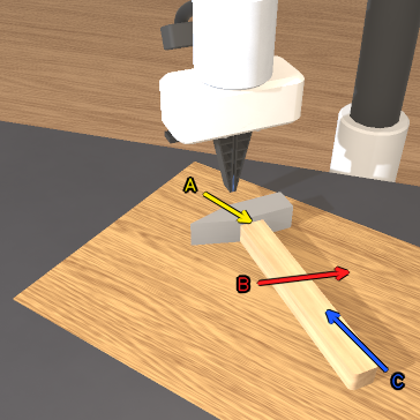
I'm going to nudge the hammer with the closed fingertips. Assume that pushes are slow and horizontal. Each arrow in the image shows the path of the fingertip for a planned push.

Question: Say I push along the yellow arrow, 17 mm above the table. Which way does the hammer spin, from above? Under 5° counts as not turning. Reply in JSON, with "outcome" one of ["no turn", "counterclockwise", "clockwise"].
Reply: {"outcome": "no turn"}
